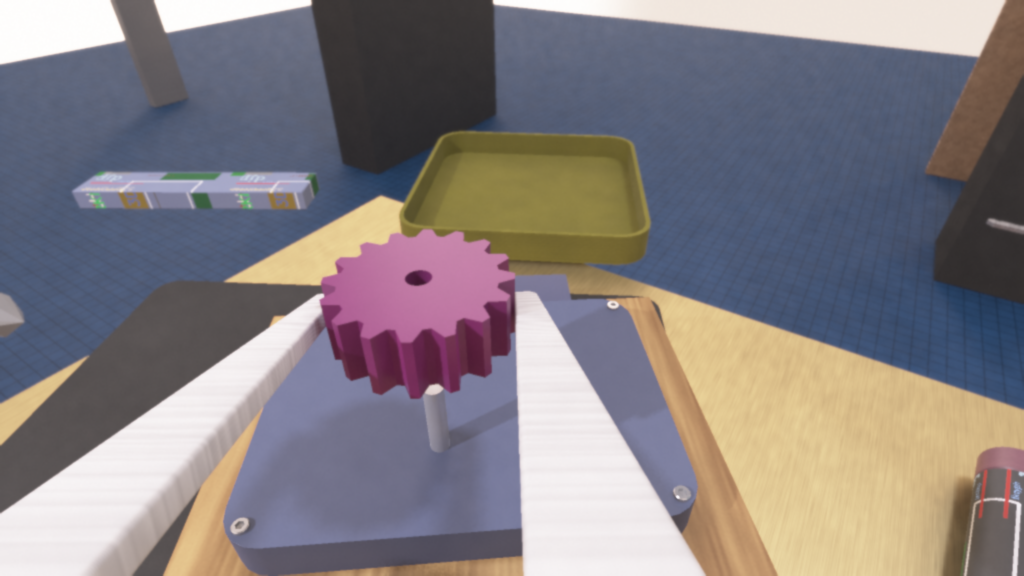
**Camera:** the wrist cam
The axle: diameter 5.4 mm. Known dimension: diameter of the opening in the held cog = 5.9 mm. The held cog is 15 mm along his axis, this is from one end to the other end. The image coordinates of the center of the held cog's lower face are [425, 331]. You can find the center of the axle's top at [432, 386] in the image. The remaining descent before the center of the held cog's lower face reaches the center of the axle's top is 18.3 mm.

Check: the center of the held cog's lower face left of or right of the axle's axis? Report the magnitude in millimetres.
0 mm
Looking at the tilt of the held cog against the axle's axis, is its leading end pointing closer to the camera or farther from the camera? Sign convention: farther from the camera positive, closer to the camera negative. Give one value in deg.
0
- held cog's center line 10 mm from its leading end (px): [421, 296]
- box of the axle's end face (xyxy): [421, 378, 443, 394]
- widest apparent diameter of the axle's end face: 22 px
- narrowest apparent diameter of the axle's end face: 16 px
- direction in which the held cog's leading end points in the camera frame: [0.01, 0.81, 0.59]
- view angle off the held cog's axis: 50°
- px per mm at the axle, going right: 4.1
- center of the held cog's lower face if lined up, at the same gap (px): [425, 330]
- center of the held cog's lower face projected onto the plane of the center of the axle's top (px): [432, 387]
